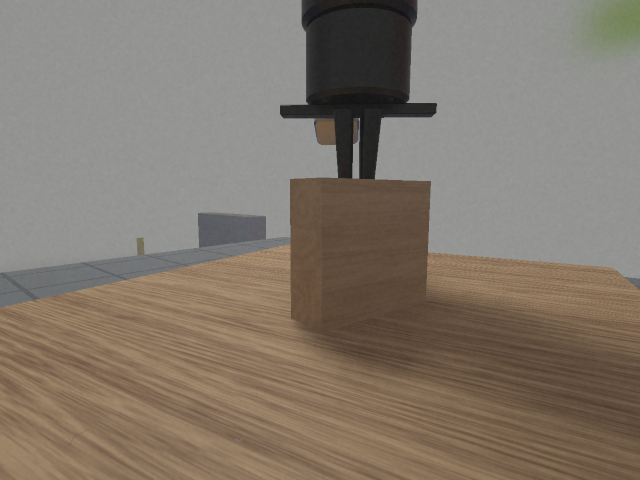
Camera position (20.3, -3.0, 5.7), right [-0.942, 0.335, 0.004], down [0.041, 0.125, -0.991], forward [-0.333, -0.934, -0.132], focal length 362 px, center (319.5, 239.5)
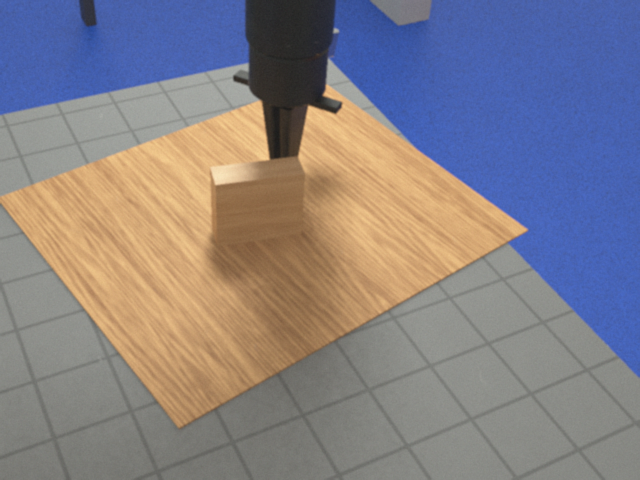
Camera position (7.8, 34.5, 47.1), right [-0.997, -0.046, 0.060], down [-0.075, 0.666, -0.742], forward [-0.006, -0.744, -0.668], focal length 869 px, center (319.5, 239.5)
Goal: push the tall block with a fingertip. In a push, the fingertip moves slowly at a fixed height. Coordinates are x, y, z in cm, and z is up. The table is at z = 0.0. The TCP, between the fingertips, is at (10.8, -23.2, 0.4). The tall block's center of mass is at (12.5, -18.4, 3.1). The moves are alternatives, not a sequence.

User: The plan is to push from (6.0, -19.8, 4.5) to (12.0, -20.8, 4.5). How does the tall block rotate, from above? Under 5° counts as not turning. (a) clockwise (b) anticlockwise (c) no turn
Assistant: b

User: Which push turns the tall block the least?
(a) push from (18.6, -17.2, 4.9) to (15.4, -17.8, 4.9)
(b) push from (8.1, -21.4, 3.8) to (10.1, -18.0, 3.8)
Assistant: (a)
